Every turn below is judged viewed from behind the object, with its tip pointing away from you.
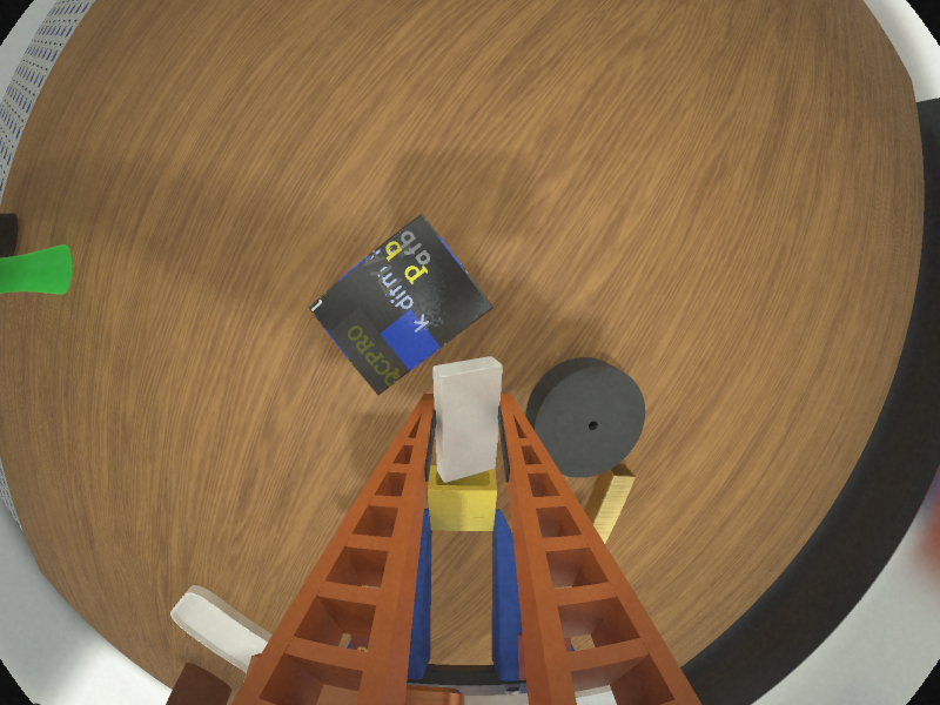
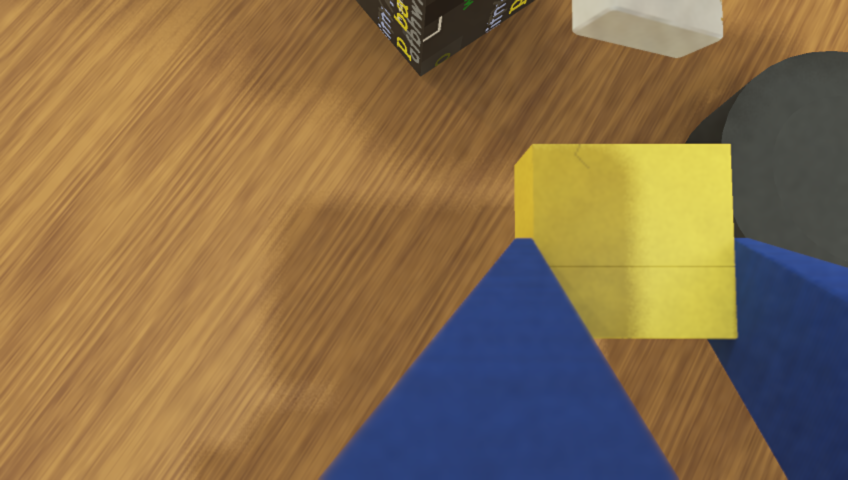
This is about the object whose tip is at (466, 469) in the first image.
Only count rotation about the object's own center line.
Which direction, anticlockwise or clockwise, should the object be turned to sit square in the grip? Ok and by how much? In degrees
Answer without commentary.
Clockwise, 25°
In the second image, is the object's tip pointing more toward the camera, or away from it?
Toward
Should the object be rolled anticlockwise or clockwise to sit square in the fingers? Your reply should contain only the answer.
Clockwise
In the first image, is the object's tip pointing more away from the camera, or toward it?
Away
